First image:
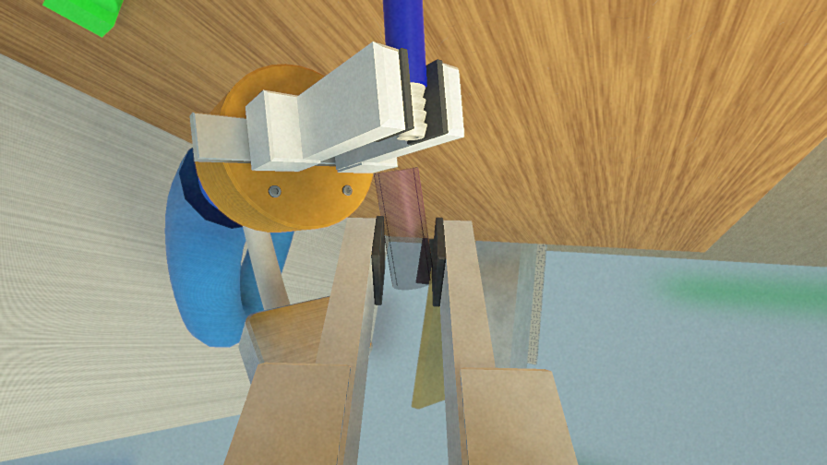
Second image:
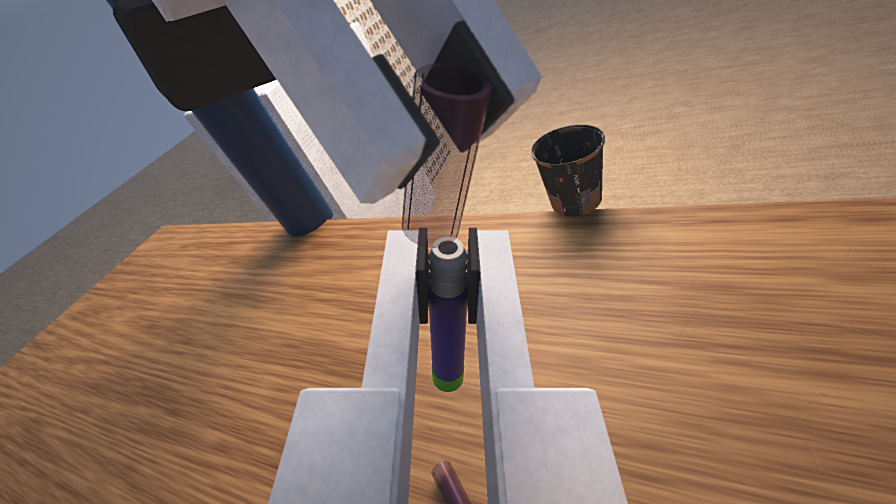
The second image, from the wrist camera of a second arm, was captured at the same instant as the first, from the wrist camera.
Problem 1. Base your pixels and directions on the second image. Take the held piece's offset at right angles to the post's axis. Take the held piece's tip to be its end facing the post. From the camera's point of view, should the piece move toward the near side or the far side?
Toward the far side.

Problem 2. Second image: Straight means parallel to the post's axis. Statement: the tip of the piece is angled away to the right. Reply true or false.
false

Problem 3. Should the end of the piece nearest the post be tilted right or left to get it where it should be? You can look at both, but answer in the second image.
right

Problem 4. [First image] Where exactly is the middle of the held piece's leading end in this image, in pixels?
(395, 170)

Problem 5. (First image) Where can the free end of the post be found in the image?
(410, 137)

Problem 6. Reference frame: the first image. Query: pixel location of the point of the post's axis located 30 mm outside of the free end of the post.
(416, 236)

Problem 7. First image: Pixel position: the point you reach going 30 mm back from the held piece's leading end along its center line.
(410, 265)

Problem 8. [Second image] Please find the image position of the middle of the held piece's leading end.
(430, 227)

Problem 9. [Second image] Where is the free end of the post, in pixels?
(448, 247)

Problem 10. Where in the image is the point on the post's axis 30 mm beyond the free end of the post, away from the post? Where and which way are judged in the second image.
(448, 145)

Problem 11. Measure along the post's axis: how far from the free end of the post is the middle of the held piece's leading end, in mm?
9 mm

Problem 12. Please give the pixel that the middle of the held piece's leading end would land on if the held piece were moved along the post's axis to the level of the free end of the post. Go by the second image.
(431, 255)

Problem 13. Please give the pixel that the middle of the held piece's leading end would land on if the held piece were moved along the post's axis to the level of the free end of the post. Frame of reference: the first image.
(393, 138)
